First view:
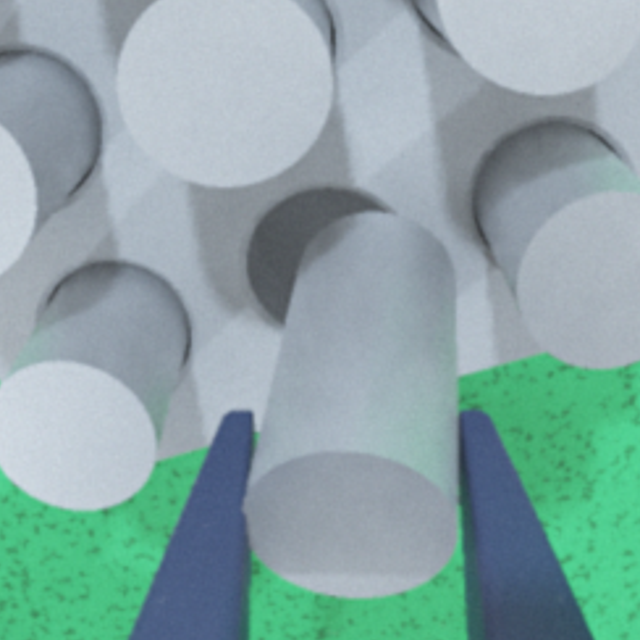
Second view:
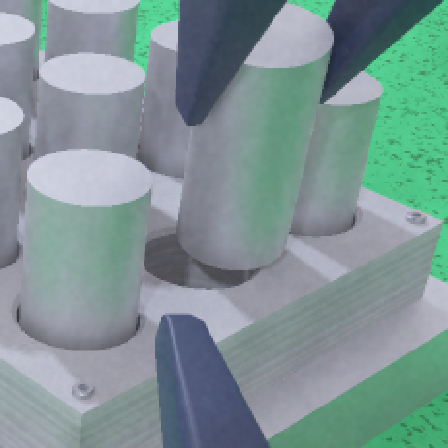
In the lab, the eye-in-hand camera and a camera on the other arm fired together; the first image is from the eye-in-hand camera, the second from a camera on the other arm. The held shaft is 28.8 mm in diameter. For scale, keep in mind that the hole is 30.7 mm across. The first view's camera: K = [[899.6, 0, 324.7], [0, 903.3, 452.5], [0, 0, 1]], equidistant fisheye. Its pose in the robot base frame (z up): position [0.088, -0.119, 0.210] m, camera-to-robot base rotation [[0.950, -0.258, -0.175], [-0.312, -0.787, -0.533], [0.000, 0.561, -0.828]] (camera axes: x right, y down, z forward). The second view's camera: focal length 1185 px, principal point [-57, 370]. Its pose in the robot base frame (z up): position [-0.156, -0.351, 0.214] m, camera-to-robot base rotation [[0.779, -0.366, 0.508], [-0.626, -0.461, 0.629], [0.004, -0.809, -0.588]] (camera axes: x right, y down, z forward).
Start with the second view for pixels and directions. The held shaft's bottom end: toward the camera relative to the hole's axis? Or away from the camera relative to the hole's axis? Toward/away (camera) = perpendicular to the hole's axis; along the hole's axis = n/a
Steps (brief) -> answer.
The second view: tip at [231, 234], hole at [197, 256]
The first view: tip at [376, 281], hole at [327, 267]
Let g be the gap along the axis, d the offset away from the second view's camera, and s the offset to the right in the second view
s ≈ 7.7 mm
In the second view it looks 6.8 mm out along the axis: 0.87 g + 0.5 d - 0.01 s = 6.8
In the first view it looks 2.6 mm out along the axis: 0.38 g - 0.75 d + 0.54 s = 2.6
Solving: g = 5.2 mm, d = 4.7 mm
Answer: Away
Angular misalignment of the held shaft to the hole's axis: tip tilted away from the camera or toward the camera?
Away
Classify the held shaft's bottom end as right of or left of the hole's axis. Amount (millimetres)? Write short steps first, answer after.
Tip at [231, 234], hole at [197, 256]
Gap along the axis ≈ 5.2 mm
Pushed straight in, it lands at [228, 251]
Its miss has a component of 29.5 px right
Scale that way ≈ 3.82 px/mm
Offset = 29.5 / 3.82 = 7.7 mm
Answer: 7.7 mm right
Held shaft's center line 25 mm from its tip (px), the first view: [367, 365]
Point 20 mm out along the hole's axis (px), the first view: [327, 313]
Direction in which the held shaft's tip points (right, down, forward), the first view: [0.10, -0.68, 0.72]
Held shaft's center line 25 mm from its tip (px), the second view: [245, 158]
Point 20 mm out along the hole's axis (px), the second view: [208, 188]
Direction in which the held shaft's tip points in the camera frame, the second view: [0.04, 0.68, 0.73]
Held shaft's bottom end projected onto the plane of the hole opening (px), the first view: [375, 270]
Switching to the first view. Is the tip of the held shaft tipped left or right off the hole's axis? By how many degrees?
7 deg right
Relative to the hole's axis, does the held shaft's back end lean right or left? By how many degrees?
7 deg left
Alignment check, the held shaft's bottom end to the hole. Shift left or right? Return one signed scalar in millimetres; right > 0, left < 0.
-9.0
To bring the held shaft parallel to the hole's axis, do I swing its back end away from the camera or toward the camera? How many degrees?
9 deg toward
